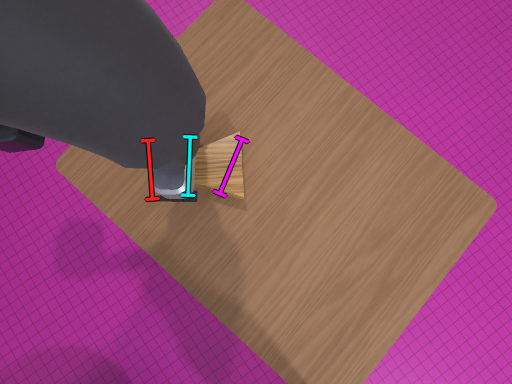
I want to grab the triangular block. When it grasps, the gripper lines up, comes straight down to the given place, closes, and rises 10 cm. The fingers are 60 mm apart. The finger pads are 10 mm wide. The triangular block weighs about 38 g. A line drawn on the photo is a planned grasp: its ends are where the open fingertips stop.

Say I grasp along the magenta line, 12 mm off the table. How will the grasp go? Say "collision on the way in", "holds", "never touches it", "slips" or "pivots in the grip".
collision on the way in
